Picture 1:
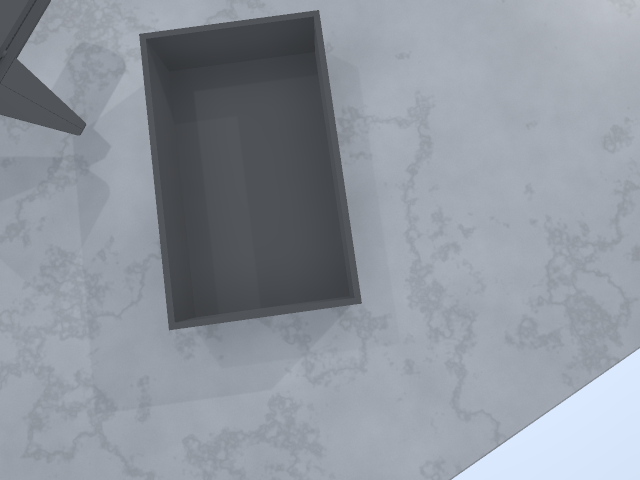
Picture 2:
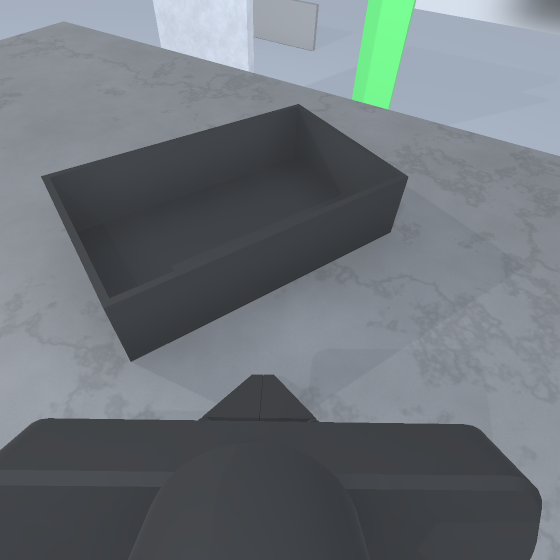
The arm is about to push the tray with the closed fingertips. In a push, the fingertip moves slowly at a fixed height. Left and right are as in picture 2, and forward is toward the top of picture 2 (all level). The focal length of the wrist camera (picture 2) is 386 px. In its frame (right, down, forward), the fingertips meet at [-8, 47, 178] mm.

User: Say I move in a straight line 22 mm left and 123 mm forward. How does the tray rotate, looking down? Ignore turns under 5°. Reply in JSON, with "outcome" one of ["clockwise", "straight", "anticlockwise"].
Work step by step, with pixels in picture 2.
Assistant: The push goes from [263, 381] to [235, 210].
In picture 2, it goes mostly up.
The center of mass is at [232, 216].
The push's line passes through the center of mass.
Pushing up, through the center of mass, slides it with almost no turn.
Answer: {"outcome": "straight"}

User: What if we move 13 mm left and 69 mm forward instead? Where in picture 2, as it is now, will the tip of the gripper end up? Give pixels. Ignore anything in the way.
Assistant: [244, 271]

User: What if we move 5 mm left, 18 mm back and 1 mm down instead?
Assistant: [249, 420]

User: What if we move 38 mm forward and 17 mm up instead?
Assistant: [265, 293]
